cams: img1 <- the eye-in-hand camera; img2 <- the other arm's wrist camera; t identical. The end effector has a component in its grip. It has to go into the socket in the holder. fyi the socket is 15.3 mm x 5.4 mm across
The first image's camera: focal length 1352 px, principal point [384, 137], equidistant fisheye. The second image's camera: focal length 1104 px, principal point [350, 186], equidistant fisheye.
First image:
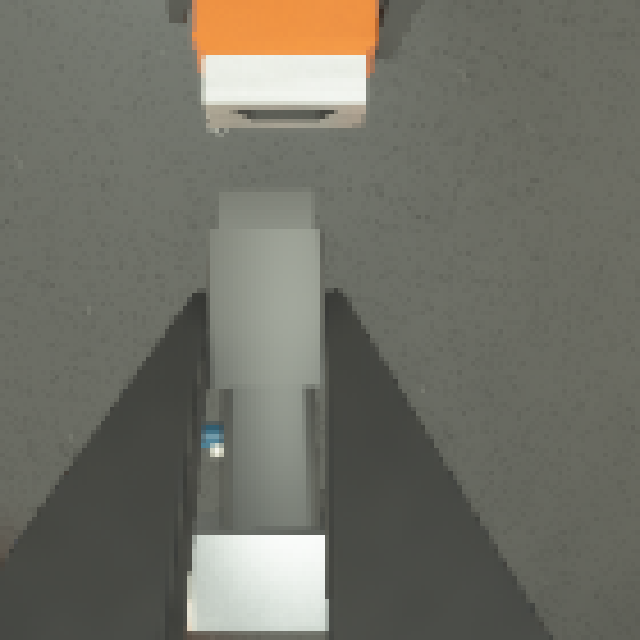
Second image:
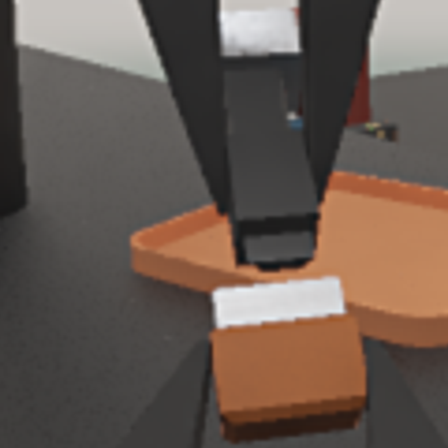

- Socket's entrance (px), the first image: [285, 114]
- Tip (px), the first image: [266, 190]
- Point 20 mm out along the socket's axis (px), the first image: [285, 259]
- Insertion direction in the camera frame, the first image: [-0.02, -0.96, 0.27]
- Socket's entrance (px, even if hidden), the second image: [275, 298]
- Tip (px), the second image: [281, 265]
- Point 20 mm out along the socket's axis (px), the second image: [260, 199]
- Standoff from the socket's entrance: 9.1 mm
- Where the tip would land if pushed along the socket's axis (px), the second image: [288, 310]
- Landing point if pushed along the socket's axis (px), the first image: [266, 127]

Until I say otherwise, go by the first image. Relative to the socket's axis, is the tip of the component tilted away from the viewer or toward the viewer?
Toward

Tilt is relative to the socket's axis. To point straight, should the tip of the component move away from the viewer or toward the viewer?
away

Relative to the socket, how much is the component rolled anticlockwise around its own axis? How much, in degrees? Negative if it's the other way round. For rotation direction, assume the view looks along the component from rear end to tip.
2

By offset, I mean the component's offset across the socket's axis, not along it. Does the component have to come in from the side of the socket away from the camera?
Yes

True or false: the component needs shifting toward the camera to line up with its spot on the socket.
True

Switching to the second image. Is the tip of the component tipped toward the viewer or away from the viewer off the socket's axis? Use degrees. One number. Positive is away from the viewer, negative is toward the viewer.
-9

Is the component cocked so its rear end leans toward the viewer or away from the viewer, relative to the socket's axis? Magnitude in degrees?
9° away
